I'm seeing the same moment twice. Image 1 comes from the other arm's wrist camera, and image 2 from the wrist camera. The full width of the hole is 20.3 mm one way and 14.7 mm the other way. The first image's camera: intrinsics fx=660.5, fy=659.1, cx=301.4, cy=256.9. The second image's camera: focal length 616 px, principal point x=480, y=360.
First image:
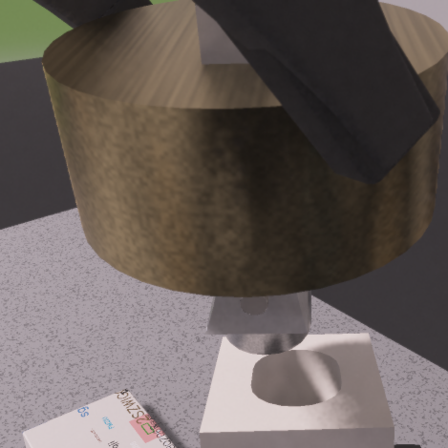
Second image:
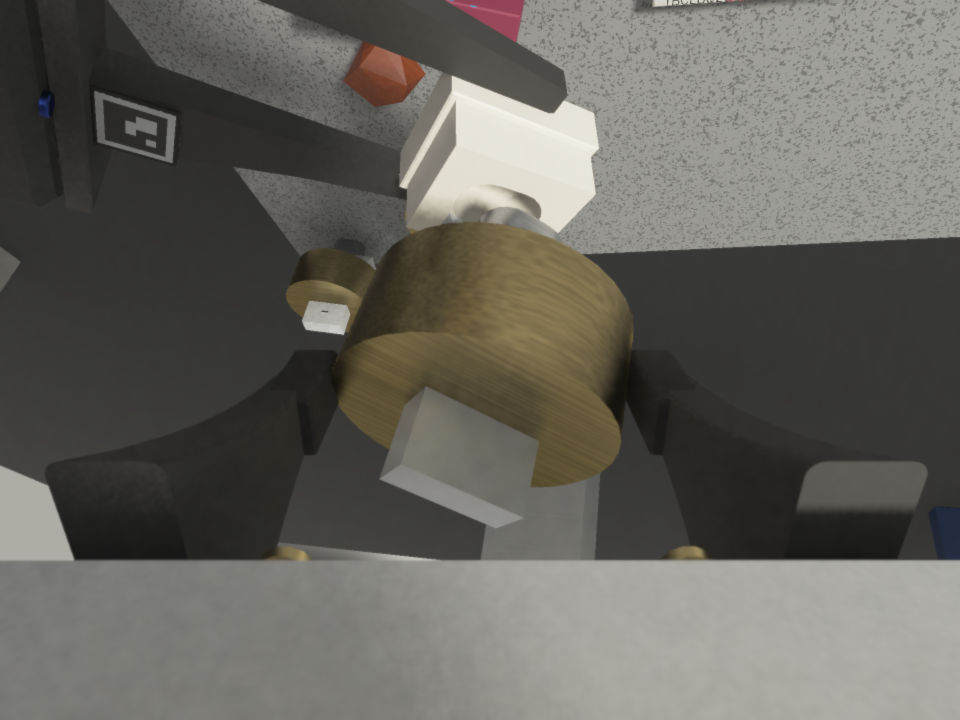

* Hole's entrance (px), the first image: x=296, y=375
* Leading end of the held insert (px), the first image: x=268, y=316
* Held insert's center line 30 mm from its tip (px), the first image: x=256, y=149
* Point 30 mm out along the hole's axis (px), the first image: x=291, y=198
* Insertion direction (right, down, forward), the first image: [0.02, 0.96, 0.29]
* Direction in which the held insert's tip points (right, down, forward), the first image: [0.03, 0.83, 0.55]
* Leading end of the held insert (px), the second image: x=521, y=238
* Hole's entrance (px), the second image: x=497, y=211
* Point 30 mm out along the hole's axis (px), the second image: x=503, y=328
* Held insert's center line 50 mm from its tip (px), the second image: x=465, y=445
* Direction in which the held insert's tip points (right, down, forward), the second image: [0.22, -0.81, 0.55]
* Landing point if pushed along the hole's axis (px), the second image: x=518, y=202
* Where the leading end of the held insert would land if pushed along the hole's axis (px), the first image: x=270, y=368
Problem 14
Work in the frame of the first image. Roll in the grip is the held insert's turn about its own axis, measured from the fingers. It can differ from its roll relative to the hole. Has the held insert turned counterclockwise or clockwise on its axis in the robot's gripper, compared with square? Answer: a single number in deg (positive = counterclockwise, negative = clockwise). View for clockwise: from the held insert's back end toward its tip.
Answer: -29
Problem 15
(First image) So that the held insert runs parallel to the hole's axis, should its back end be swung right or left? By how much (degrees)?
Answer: Right, 1°
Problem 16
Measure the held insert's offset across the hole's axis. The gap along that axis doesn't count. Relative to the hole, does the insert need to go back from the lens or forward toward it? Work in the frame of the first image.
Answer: Forward toward the lens, 3.0 mm.
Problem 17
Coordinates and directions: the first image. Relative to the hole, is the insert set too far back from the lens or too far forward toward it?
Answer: Too far back from the lens, 3.0 mm.
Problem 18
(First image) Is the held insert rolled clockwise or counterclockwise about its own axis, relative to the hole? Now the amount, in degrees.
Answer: Clockwise, 2°
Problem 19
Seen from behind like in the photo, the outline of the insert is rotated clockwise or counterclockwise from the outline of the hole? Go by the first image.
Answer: clockwise
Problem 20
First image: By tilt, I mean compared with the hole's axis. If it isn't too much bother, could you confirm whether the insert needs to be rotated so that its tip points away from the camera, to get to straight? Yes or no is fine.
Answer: No
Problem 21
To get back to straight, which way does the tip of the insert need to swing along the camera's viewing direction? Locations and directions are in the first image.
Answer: Toward the camera
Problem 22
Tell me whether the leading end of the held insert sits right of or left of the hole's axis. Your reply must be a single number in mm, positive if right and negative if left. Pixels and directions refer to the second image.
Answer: 4.7
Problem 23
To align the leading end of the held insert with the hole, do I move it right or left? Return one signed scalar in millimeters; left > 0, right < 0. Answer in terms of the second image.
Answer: 4.7
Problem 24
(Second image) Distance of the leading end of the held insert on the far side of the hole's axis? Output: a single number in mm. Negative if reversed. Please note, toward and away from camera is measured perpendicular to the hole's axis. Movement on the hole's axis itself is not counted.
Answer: -2.3
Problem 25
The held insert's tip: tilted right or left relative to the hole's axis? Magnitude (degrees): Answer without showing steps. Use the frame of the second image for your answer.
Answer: Right, 14°
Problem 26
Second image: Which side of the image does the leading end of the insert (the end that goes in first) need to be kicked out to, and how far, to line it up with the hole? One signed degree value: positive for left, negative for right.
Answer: 14°
